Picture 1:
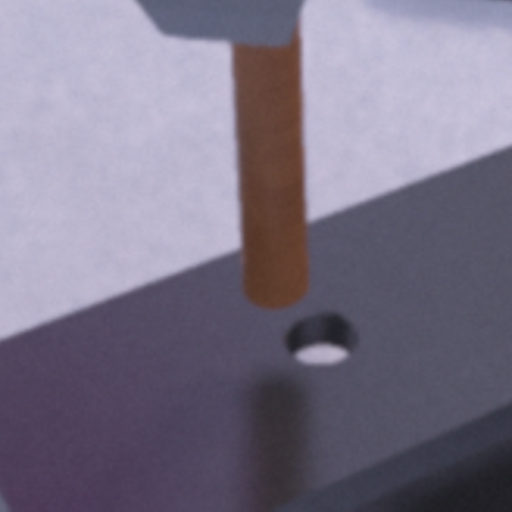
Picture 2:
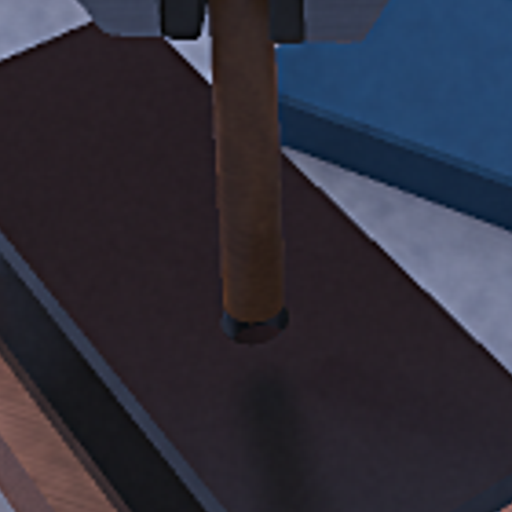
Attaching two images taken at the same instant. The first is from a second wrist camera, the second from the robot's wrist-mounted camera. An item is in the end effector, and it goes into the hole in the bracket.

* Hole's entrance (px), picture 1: (321, 336)
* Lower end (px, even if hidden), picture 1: (276, 292)
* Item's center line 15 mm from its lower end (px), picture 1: (268, 112)
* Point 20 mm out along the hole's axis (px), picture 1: (318, 87)
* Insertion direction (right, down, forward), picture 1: [-0.03, 0.88, 0.47]
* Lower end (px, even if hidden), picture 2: (254, 306)
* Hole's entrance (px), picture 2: (255, 319)
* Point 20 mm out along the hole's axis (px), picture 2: (227, 104)
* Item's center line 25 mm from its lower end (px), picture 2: (242, 21)
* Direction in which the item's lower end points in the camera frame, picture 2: [-0.03, 0.85, 0.53]
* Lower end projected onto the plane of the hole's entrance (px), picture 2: (259, 348)
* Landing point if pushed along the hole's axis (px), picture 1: (277, 339)

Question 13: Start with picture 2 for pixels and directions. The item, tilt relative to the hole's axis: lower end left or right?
Left

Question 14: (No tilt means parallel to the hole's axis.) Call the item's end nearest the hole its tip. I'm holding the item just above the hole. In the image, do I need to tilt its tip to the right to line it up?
Yes

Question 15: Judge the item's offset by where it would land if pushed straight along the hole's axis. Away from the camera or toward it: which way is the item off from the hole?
toward

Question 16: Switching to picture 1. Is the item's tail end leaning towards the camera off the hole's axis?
Yes

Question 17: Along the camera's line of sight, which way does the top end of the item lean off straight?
Toward the camera
